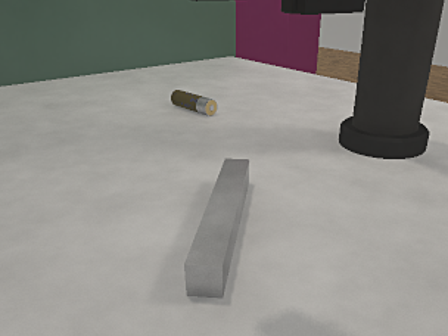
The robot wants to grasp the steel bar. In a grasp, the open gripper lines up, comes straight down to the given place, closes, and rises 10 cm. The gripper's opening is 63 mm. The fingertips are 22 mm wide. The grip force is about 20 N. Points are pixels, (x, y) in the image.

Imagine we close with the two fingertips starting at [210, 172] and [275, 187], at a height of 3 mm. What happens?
It swings in the fingers, since they grip too far from its center of mass.
